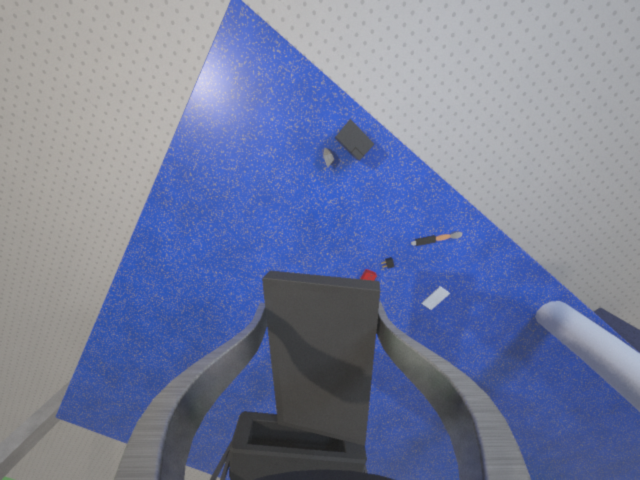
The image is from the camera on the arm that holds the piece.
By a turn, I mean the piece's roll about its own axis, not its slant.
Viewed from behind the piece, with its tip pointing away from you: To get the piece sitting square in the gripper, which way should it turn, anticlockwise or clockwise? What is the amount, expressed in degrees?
anticlockwise, 12 degrees
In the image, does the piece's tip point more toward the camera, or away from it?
away
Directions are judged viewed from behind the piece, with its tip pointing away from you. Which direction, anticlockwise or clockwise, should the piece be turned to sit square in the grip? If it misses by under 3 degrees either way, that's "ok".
anticlockwise
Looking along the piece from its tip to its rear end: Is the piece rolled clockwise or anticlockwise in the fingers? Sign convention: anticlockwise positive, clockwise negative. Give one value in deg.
+12
